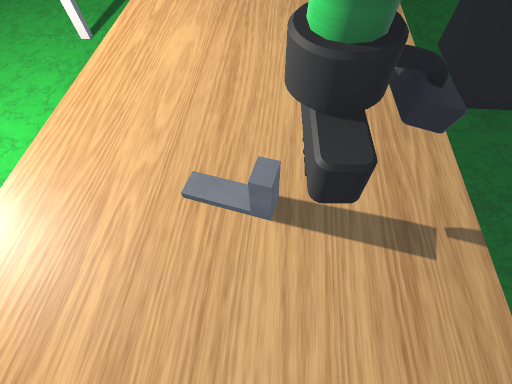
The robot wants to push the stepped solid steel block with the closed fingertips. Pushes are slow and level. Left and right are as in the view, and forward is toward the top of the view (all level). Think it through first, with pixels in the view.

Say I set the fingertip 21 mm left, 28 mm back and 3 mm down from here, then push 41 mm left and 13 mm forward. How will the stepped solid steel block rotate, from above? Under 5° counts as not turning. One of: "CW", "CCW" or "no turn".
Center of mass: (248, 191)
Path: (294, 197) to (252, 186)
Looking along the push, its line passes 15 mm left of the center of mass.
Pushing on the left turns it clockwise.
Answer: CW
